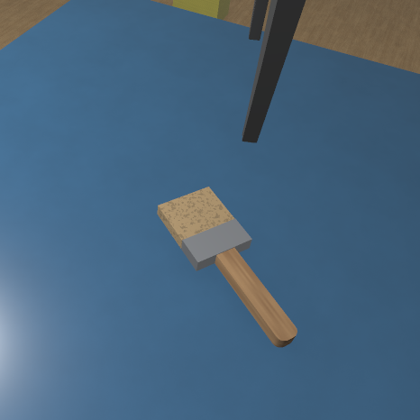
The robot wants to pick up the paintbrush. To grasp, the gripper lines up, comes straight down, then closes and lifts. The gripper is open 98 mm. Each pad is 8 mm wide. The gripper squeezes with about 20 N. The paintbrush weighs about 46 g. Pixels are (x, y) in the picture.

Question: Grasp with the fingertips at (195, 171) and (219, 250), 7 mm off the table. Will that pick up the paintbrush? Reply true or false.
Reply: false
